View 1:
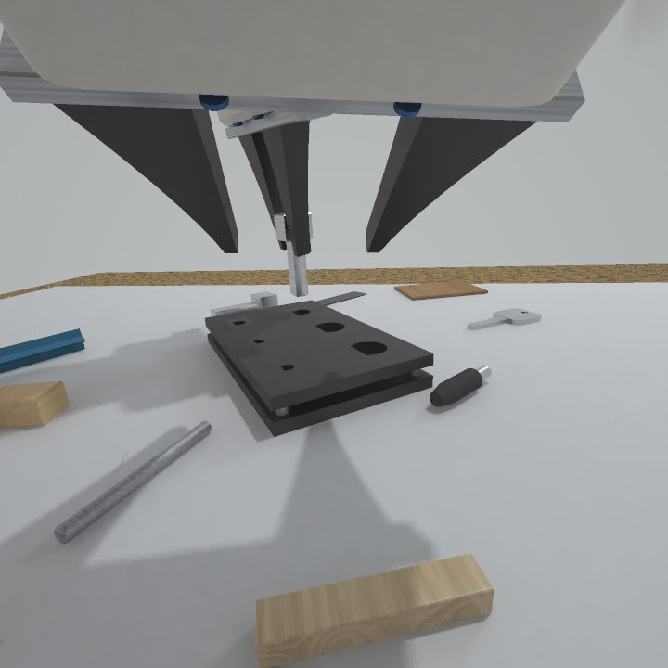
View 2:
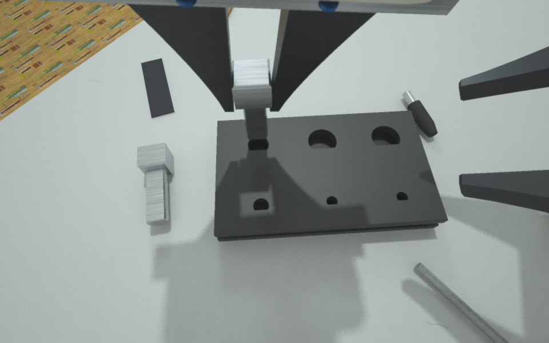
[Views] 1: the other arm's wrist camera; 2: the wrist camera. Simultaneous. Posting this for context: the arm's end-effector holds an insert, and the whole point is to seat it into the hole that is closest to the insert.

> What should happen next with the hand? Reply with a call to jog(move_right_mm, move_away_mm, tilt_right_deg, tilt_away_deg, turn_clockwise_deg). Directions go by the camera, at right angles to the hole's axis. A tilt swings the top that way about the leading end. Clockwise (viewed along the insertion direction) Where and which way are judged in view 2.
jog(-0.1, 0.1, 0, 0, 0)
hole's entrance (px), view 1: [300, 312]
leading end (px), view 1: [298, 294]
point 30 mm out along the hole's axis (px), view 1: [296, 261]
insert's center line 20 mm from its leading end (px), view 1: [296, 260]
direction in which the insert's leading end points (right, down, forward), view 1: [0.05, 0.95, 0.31]
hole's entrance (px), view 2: [258, 144]
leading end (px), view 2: [257, 134]
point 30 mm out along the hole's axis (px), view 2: [255, 112]
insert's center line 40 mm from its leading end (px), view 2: [252, 82]
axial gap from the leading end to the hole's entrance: 11 mm
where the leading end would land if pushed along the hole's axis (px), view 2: [258, 144]
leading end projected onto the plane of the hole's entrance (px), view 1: [300, 312]

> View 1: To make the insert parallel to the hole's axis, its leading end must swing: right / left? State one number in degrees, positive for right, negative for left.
0.0

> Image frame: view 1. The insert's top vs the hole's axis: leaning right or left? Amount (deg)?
0.0 degrees
